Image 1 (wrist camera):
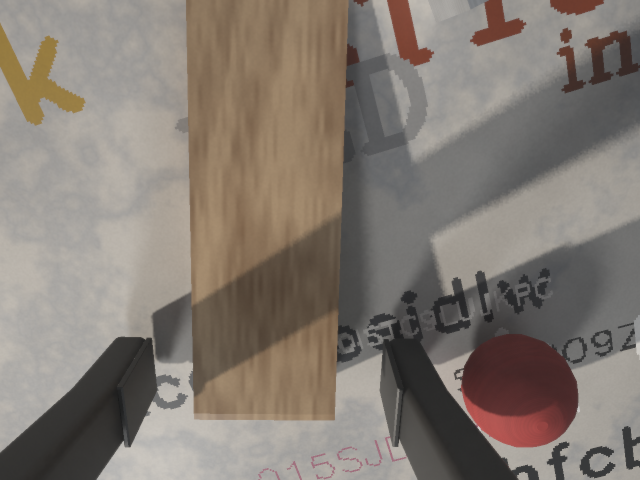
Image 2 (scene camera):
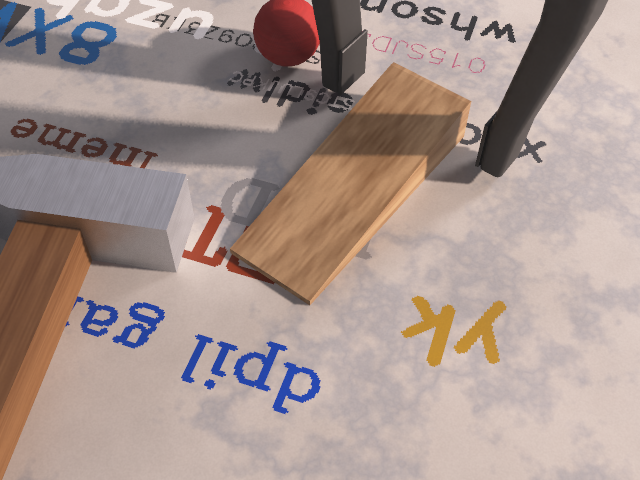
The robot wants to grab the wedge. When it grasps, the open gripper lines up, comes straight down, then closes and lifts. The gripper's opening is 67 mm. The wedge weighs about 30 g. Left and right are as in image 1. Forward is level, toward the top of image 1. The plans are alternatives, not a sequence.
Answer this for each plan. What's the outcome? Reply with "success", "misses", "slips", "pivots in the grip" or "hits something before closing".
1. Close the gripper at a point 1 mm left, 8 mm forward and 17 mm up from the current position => misses
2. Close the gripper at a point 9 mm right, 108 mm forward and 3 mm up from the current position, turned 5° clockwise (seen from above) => hits something before closing
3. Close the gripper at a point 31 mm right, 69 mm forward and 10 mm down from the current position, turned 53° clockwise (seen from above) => hits something before closing
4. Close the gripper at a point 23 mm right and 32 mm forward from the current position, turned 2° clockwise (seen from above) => hits something before closing
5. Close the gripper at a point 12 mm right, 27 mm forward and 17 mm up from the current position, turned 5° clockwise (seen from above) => misses
